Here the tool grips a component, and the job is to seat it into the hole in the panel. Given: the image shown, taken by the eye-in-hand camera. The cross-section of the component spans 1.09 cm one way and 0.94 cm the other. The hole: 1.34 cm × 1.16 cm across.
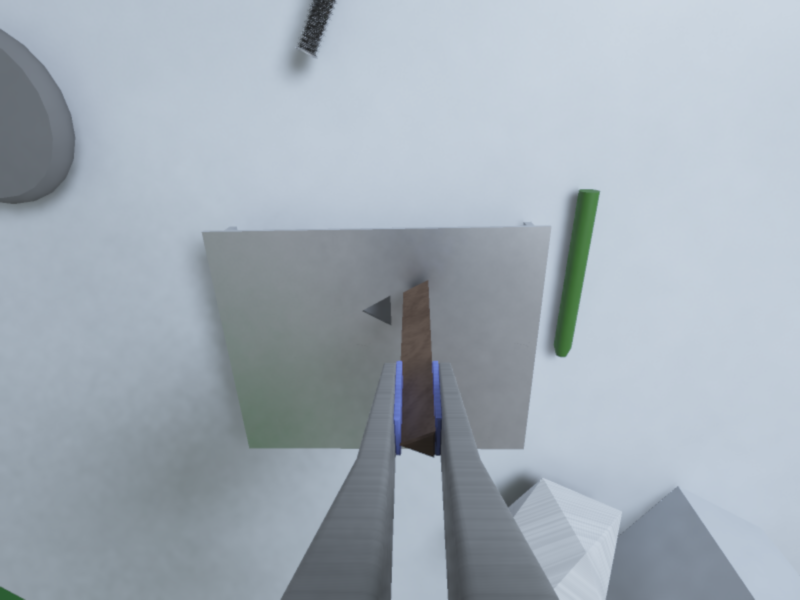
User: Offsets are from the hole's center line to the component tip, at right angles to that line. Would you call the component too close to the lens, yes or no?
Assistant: Yes
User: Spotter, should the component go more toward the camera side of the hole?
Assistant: No
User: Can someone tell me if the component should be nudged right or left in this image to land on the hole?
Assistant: It should be nudged left.
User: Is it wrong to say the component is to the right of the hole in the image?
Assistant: No
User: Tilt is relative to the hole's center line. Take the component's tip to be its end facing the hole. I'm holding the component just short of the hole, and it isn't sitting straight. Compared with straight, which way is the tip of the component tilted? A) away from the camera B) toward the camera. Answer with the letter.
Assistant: B
